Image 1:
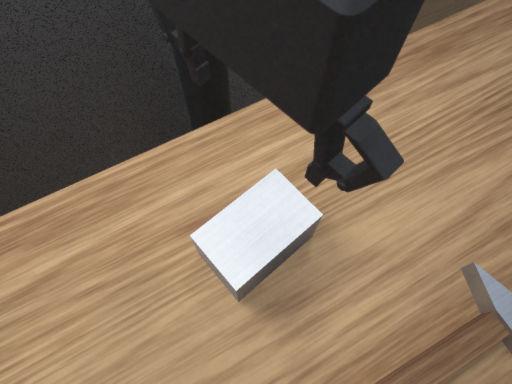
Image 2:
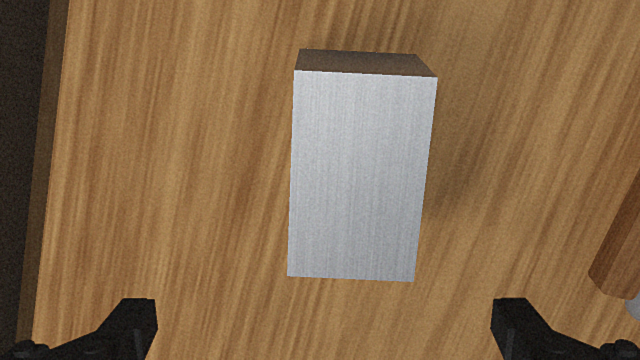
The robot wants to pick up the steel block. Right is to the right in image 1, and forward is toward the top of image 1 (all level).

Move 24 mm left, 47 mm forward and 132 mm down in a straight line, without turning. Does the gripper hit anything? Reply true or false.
true
